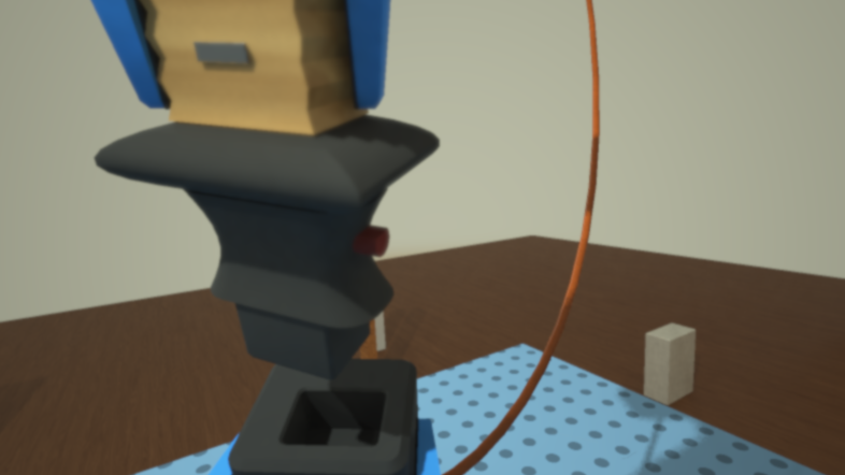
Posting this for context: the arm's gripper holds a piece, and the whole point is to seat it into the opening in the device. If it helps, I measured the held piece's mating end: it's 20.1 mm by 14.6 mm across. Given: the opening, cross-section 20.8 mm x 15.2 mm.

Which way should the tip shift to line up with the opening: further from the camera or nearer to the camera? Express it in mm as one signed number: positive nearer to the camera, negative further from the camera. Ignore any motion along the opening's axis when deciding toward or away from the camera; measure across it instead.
-0.3
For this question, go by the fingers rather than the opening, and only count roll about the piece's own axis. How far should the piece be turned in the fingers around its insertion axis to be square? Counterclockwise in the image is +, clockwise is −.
19°
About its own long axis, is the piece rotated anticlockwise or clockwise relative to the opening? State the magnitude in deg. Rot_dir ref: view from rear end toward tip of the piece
clockwise, 19 deg
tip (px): (311, 345)
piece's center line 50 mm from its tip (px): (267, 85)
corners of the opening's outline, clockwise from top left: (301, 388), (386, 390), (377, 444), (279, 442)
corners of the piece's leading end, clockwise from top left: (249, 356), (293, 315), (369, 335), (333, 381)
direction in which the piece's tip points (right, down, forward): [0.00, 0.89, 0.46]
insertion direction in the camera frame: [0.00, 0.89, 0.46]
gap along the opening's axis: 21.2 mm
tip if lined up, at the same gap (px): (325, 341)
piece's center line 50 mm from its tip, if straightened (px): (267, 85)
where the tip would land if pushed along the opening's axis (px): (324, 419)
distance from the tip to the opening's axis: 2.9 mm
